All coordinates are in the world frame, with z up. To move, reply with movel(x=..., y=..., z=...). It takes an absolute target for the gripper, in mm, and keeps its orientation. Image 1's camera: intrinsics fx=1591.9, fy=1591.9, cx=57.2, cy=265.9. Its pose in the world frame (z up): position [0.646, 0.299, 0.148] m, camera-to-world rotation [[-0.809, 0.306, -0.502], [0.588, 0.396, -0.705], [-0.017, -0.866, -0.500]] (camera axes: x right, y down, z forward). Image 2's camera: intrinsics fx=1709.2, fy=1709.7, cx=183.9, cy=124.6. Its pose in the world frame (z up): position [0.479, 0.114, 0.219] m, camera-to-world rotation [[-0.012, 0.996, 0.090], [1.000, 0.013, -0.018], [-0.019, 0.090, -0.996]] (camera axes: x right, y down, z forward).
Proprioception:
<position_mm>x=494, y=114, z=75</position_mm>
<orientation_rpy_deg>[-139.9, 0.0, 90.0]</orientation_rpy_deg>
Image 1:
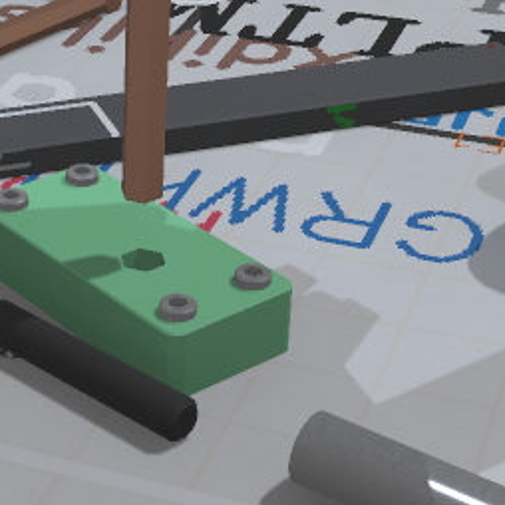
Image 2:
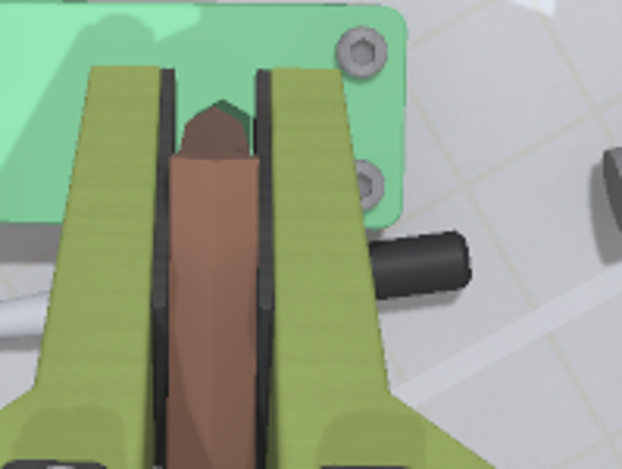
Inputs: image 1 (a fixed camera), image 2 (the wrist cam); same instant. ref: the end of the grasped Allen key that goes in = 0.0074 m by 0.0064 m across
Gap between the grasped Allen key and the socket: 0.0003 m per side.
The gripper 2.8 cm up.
movel(x=494, y=114, z=103)
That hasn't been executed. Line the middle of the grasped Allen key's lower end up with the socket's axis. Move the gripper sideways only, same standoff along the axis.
movel(x=494, y=115, z=75)
